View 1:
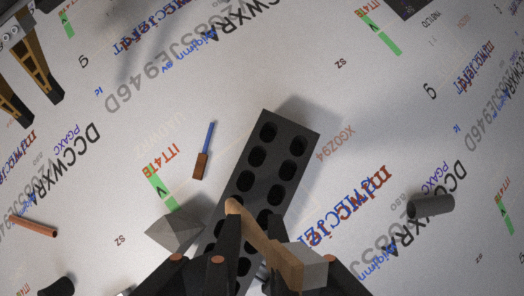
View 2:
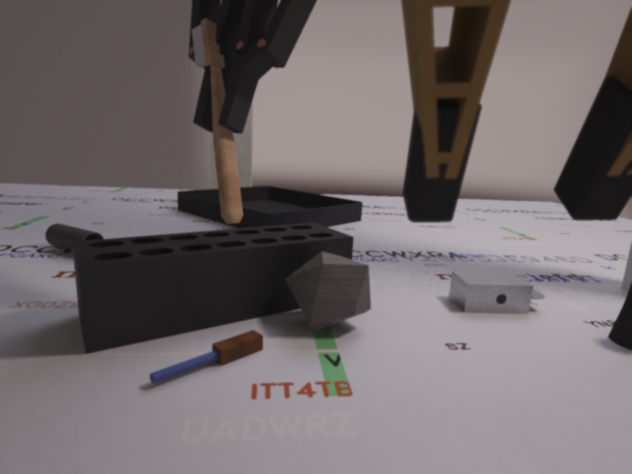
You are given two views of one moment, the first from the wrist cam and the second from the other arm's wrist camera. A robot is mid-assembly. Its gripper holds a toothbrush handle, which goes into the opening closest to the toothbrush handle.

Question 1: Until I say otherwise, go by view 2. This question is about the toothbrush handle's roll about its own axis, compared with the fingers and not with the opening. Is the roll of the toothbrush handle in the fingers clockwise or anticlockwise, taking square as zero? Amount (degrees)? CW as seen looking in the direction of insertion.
1° clockwise
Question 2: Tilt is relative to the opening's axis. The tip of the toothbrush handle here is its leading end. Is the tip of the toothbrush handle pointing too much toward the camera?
Yes
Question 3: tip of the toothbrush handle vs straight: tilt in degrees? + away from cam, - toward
-17°
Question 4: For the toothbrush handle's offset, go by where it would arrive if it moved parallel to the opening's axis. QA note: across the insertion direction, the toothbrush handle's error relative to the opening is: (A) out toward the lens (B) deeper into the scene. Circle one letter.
A
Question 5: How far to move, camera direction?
1.6 mm away from the camera.
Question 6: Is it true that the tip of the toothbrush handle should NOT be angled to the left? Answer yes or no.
no
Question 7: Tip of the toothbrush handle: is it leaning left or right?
Right.
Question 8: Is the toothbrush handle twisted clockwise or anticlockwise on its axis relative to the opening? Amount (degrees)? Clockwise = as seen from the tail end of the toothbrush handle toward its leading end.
25° anticlockwise
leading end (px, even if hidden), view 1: (229, 206)
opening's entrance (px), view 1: (234, 205)
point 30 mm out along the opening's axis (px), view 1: (229, 208)
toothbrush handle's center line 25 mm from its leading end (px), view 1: (236, 214)
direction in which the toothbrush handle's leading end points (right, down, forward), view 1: [-0.28, 0.01, 0.96]
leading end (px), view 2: (233, 223)
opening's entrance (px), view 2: (231, 244)
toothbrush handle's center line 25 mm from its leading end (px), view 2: (228, 179)
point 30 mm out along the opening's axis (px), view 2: (231, 192)
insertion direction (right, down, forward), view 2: [-0.05, 0.97, 0.23]
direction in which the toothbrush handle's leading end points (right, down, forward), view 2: [0.12, 0.99, -0.02]
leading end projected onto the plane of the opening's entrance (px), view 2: (233, 244)
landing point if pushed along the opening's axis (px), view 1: (231, 204)
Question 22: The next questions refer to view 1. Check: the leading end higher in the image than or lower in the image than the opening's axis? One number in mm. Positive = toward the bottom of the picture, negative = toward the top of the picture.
-0.6
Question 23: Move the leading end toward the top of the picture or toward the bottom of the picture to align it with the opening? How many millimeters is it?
0.6 mm down
